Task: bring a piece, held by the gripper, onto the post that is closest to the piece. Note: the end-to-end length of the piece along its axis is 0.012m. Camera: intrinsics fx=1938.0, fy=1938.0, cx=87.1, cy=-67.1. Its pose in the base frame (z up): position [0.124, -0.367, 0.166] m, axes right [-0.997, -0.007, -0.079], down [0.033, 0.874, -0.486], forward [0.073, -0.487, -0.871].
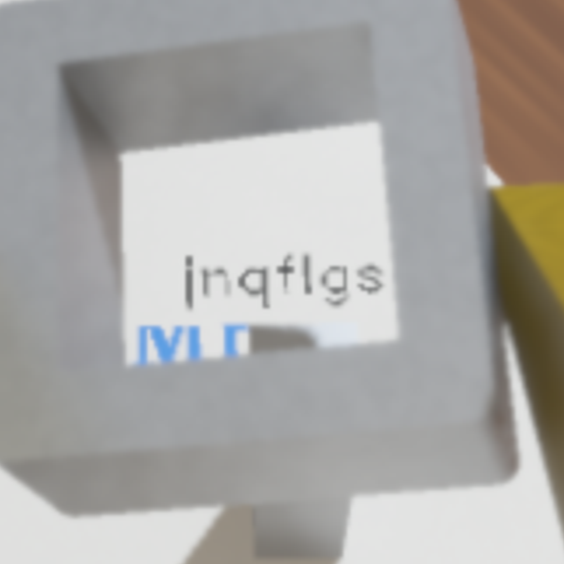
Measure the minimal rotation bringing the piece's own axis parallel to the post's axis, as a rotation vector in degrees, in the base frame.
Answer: [0, -12, 0]
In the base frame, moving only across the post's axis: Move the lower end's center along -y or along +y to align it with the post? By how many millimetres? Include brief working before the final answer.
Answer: Move right ≈ 2.2 mm, along [-1.00, 0.08, 0.00]
Move farther from the camera ≈ -1.3 mm, along [-0.08, -1.00, 0.00]
y: 2.2 × 0.08 + -1.3 × -1.0 = 1.5 mm
So: +y, 1.5 mm
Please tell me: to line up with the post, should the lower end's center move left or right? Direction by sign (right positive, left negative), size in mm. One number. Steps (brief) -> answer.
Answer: Lower end at (269, 275), post at (304, 377)
Gap along the axis ≈ 13.8 mm
Pushed straight on, it lands at (268, 353)
Its miss has a component of 37.2 px left
Scale that way ≈ 17.18 px/mm
Offset = 37.2 / 17.18 = 2.2 mm
So: 2.2
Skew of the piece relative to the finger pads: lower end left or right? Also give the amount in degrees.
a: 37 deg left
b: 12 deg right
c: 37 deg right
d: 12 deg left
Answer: b
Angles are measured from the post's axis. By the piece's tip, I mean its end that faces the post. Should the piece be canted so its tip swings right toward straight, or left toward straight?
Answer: Left
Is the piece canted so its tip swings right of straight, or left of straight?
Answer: Right
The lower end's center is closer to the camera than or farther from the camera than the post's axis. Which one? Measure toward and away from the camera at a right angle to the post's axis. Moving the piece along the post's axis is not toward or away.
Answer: farther
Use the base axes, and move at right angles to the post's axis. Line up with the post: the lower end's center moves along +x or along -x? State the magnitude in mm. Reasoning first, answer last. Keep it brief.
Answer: Move right ≈ 2.2 mm, along [-1.00, 0.08, 0.00]
Move farther from the camera ≈ -1.3 mm, along [-0.08, -1.00, 0.00]
x: 2.2 × -1.0 + -1.3 × -0.08 = -2.1 mm
So: -x, 2.1 mm
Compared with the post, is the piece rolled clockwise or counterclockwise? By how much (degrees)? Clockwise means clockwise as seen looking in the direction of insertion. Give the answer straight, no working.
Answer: counterclockwise, 1 deg
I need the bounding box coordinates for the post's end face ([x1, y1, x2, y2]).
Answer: [247, 322, 364, 433]
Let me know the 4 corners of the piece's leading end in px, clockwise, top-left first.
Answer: (54, 98), (471, 43), (523, 485), (54, 520)
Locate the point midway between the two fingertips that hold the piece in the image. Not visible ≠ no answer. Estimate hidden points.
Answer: (242, 228)
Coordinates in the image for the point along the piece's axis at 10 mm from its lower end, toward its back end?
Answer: (227, 208)
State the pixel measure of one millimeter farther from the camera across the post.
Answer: 16.9
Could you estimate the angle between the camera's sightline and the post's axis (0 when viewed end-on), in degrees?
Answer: 16 deg
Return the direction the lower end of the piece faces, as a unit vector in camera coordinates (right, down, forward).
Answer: [0.28, 0.47, 0.84]
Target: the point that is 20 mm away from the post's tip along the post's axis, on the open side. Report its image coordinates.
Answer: (312, 261)
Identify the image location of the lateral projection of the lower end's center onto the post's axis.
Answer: (309, 301)
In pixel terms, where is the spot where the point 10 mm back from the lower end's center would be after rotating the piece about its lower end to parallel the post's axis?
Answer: (269, 206)
